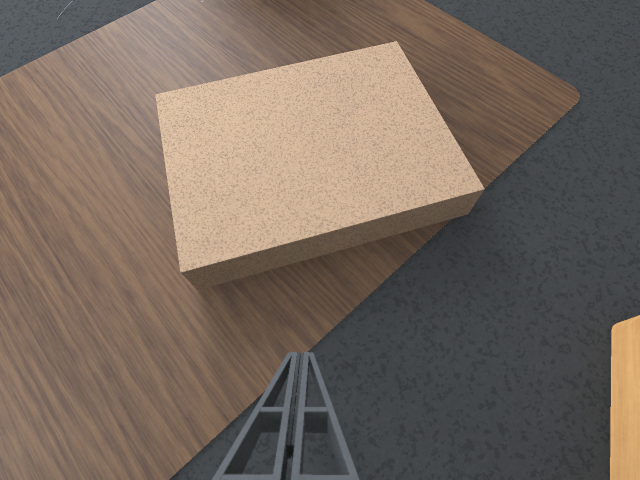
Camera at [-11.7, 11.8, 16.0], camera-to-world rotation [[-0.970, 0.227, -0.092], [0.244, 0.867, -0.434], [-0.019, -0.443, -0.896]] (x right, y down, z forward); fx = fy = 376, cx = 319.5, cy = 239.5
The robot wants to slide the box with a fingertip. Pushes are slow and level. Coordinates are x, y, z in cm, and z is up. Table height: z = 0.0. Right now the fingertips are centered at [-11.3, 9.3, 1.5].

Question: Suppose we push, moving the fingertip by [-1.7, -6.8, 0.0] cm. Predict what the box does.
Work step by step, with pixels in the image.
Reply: The push goes from [300, 357] to [303, 198].
In the image, it goes mostly up.
The center of mass is at [307, 152]. Projected to the push's height, it's at [307, 147].
The push's line passes through the center of mass.
Pushing up, through the center of mass, slides it with almost no turn.
Answer: It slides along with almost no turn.
